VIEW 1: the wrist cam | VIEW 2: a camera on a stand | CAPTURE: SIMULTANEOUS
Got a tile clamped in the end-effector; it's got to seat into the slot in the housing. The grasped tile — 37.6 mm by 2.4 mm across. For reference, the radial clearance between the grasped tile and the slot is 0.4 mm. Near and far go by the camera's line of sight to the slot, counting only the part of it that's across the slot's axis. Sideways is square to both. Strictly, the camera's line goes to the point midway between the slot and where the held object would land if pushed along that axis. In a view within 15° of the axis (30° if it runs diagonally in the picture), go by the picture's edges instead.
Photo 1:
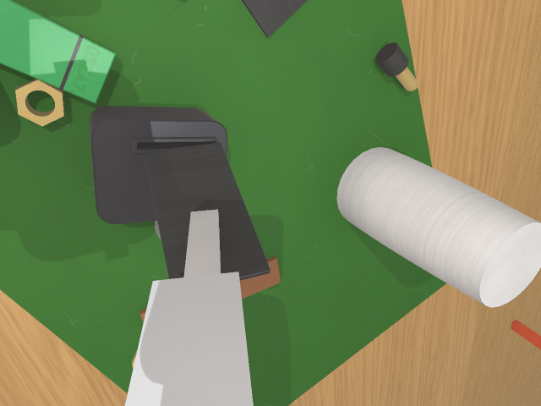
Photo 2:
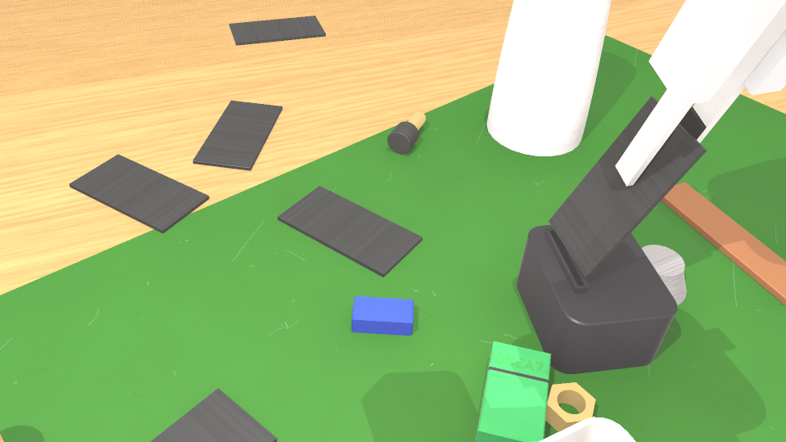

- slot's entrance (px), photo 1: (178, 145)
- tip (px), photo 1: (183, 148)
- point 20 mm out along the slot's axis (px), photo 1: (187, 157)
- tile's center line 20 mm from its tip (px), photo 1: (191, 177)
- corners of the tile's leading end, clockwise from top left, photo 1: (143, 151), (220, 142), (220, 145), (144, 155)
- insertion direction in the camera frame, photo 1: [-0.41, -0.38, 0.83]
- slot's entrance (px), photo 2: (566, 256)
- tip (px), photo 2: (567, 248)
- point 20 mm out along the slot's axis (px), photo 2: (575, 224)
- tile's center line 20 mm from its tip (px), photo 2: (594, 218)
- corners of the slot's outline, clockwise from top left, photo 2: (549, 229), (555, 229), (584, 284), (578, 285)
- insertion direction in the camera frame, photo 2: [-0.05, 0.76, 0.65]
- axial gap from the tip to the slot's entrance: 3.0 mm
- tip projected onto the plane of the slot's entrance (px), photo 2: (566, 253)
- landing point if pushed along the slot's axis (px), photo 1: (181, 147)

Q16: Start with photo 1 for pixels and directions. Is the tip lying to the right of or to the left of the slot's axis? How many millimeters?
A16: 1.9 mm right

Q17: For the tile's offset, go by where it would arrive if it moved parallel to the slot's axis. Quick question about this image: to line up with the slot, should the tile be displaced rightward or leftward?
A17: It should be displaced leftward.

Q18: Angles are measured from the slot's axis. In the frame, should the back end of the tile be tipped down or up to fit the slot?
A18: up

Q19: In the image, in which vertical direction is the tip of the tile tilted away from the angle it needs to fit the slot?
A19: Up

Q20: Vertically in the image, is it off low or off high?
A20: Low

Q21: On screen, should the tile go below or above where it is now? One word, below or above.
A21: above

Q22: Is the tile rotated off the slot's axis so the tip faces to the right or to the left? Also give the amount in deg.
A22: 2.9 deg right

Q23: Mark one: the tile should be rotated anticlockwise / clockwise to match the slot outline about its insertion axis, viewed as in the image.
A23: clockwise

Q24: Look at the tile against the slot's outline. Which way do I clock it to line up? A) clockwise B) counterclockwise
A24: A

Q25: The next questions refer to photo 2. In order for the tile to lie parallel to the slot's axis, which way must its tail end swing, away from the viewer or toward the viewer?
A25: toward

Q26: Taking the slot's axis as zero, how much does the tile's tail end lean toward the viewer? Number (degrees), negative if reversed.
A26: -13.6
